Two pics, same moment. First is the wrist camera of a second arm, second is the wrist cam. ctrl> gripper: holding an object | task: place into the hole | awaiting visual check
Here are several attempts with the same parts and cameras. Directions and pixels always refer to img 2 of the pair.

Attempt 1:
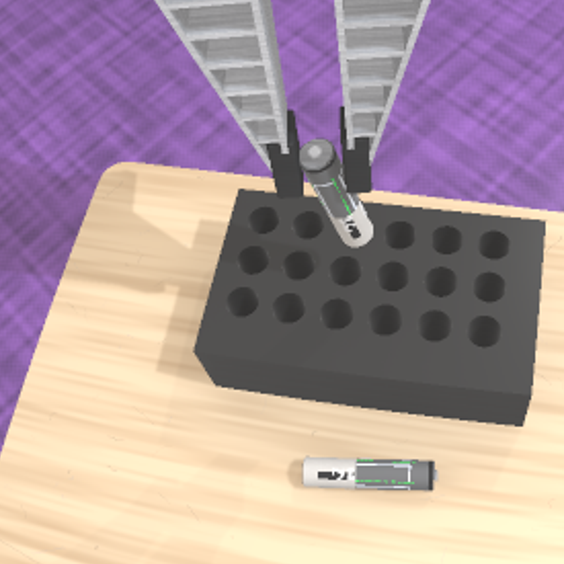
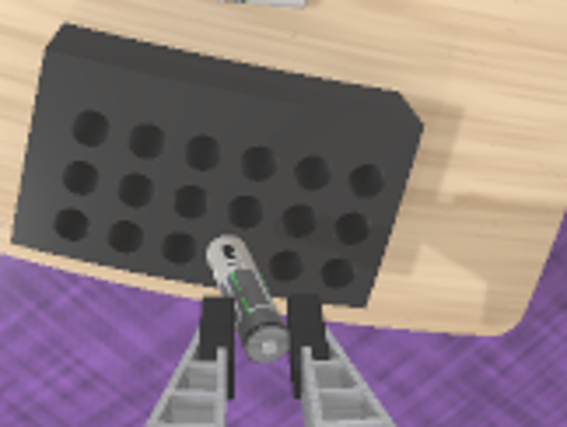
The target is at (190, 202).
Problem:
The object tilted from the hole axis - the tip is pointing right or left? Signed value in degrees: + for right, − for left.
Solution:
-10
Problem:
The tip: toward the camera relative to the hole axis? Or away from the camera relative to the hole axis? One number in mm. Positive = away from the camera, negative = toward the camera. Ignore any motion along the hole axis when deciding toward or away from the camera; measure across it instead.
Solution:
1
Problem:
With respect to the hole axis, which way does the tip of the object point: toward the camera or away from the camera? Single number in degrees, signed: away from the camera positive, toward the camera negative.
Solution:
0
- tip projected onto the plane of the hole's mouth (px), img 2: (223, 204)

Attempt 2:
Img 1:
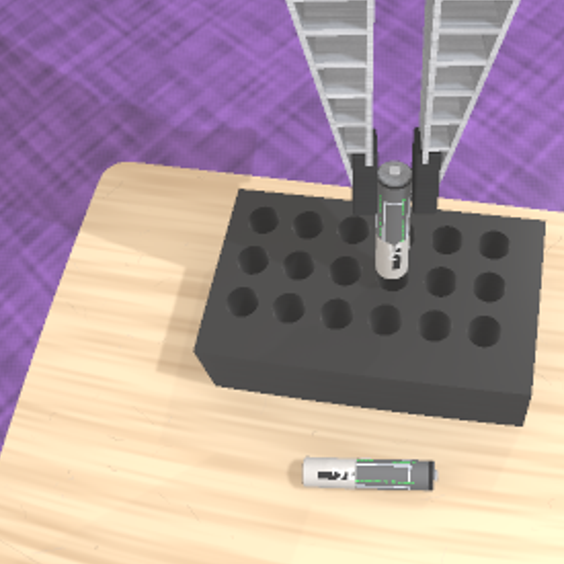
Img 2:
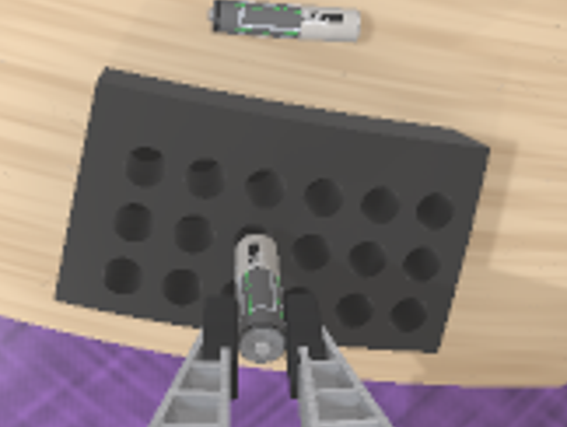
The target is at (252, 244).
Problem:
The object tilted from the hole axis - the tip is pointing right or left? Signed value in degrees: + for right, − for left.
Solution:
7
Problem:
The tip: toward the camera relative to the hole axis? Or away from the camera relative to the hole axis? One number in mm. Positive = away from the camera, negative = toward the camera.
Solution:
-1
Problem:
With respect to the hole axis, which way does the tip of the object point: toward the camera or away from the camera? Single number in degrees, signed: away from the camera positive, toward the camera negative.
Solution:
-8
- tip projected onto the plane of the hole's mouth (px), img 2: (253, 239)

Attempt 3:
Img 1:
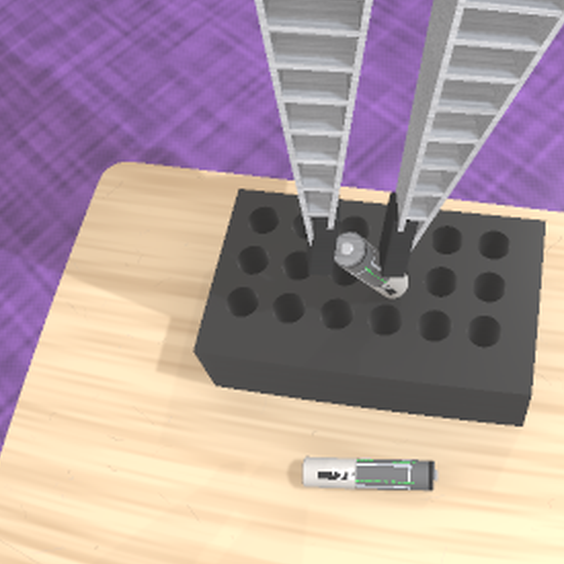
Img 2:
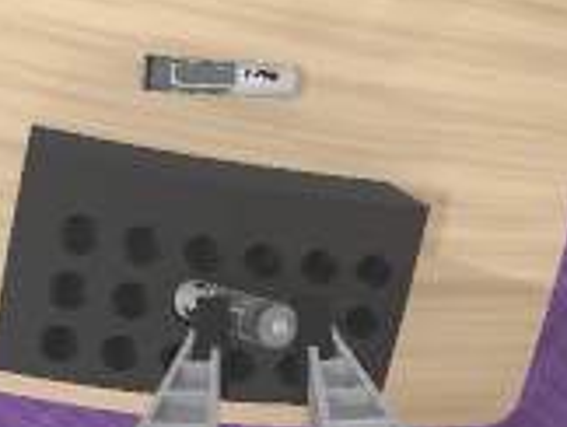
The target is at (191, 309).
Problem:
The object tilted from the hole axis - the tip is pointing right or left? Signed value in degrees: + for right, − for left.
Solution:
-19
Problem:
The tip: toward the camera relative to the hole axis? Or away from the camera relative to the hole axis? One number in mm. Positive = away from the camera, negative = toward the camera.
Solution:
-5
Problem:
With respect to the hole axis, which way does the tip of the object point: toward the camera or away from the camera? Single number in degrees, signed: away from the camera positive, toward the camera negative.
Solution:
7
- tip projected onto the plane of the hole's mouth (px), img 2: (190, 293)
